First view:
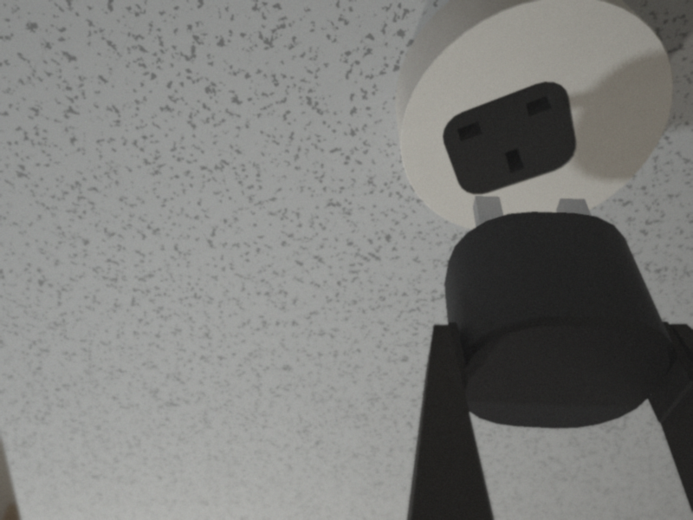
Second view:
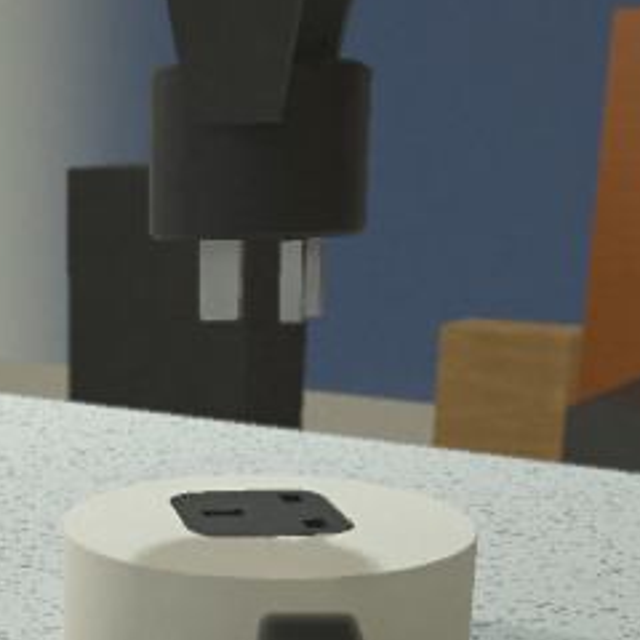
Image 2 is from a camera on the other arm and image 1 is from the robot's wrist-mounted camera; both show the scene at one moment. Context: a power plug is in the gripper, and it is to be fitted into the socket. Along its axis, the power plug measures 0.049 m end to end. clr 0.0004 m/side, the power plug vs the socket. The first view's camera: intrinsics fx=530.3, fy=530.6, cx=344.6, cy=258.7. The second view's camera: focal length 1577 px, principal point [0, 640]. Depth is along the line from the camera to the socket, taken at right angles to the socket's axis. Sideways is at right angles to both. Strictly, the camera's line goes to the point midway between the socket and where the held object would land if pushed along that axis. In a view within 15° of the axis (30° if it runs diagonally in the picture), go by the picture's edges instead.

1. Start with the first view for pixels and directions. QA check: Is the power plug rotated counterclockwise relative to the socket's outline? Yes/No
No
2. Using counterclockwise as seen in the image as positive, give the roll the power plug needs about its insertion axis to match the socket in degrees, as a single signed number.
24
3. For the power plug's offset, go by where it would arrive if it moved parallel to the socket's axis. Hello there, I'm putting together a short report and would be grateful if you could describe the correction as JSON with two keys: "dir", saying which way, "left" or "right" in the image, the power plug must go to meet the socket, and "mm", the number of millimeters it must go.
{"dir": "right", "mm": 6}
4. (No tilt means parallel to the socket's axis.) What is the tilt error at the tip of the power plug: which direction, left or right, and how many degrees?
Right, 4°
